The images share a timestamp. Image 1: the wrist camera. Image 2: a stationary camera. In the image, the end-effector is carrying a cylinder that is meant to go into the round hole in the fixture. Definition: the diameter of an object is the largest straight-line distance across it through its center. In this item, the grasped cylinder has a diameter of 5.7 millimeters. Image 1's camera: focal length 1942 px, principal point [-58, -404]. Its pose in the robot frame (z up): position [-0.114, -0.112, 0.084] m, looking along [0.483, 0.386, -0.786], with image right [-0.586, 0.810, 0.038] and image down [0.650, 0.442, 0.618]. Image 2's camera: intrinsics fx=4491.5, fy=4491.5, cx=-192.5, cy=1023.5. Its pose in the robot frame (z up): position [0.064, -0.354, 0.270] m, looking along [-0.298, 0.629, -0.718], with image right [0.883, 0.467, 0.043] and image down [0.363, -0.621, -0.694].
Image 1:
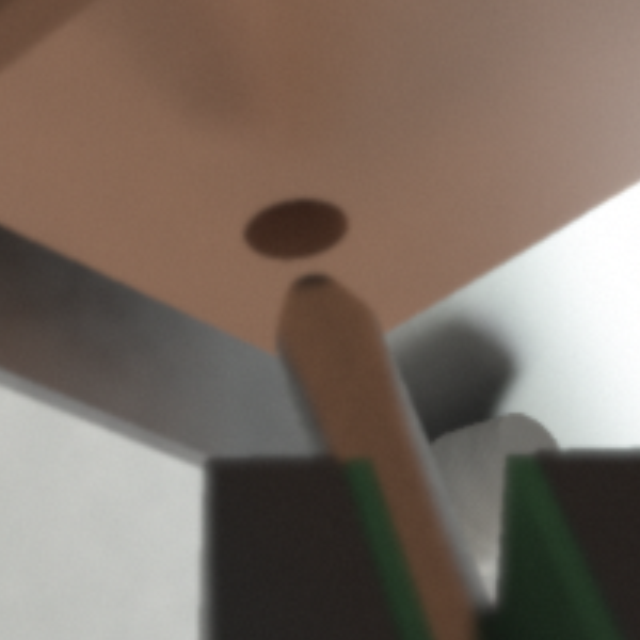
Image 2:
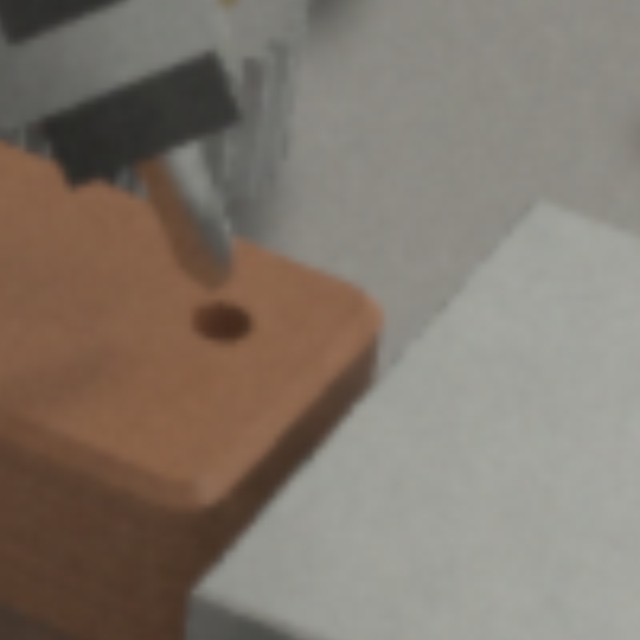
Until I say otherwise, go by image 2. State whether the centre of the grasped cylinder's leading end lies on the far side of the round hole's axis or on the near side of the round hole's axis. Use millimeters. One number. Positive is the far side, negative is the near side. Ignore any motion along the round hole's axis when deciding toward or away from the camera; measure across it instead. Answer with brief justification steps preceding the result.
Image 2: tip at [215, 277], round hole at [221, 321]
Image 1: tip at [314, 300], round hole at [296, 229]
Let g be the gap along the axis, d the offset away from image 2's camera, and s the offset to the right in image 2
s ≈ -1.1 mm
In image 2 it looks 3.9 mm out along the axis: 0.8 g + 0.6 d = 3.9
In image 1 it looks 0.2 mm across the axis (right is positive): 0.87 d - 0.49 s = 0.2
Solving: g = 5.2 mm, d = -0.4 mm
So: -0.4
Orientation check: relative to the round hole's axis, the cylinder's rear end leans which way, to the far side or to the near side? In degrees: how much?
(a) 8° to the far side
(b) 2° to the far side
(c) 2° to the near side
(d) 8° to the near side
d
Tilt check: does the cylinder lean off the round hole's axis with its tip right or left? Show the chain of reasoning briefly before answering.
Tip at [215, 277]
10 mm back along its center line: [182, 196]
If it were straight, that would be at [228, 186]
The difference has a component of 43.4 px left
At about 11.22 px/mm, that's 43.4 / 11.22 = 3.9 mm
Its rear end leans asin(3.9 / 10) = 23° that way, so its tip points right
So: Right
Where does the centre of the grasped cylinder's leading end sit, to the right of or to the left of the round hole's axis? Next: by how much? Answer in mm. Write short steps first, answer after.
Tip at [215, 277], round hole at [221, 321]
Gap along the axis ≈ 5.1 mm
Pushed straight in, it lands at [209, 323]
Its miss has a component of 11.5 px left
Scale that way ≈ 10.93 px/mm
Offset = 11.5 / 10.93 = 1.1 mm
So: Left, 1.1 mm
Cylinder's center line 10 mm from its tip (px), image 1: [357, 421]
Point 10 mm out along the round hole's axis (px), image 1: [330, 395]
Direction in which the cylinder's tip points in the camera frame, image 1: [-0.03, -0.25, 0.97]
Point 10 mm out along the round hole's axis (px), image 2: [233, 232]
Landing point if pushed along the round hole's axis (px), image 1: [297, 218]
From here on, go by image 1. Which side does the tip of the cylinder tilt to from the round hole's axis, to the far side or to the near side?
Far side
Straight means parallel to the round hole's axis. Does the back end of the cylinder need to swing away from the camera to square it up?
Yes
